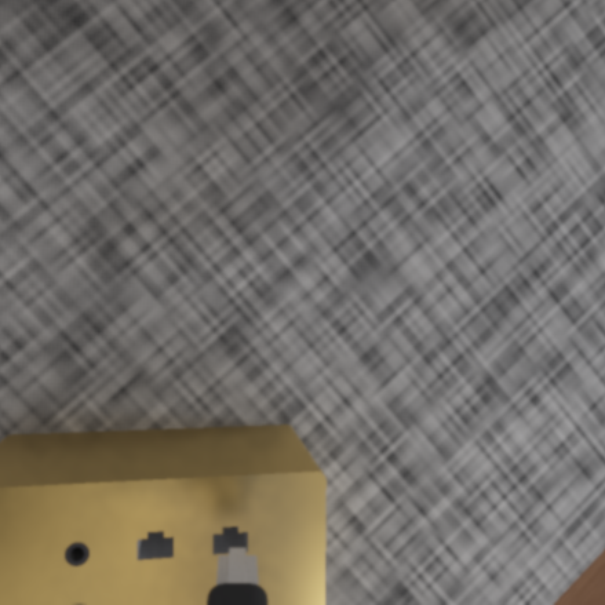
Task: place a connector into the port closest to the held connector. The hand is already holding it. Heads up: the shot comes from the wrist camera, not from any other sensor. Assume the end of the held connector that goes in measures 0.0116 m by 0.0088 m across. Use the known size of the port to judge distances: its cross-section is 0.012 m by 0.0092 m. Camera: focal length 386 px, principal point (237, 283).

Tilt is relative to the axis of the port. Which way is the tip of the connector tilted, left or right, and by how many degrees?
Right, 7 degrees
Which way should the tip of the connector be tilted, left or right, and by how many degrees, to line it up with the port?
Left, 7 degrees
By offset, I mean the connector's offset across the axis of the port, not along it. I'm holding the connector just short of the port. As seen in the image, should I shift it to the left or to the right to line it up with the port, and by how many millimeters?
To the left, 1.1 mm
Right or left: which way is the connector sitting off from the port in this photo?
right
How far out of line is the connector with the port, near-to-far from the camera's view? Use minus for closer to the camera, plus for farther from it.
-3.9 mm
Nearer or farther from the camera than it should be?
nearer
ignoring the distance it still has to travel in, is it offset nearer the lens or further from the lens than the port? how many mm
nearer the lens, 3.9 mm
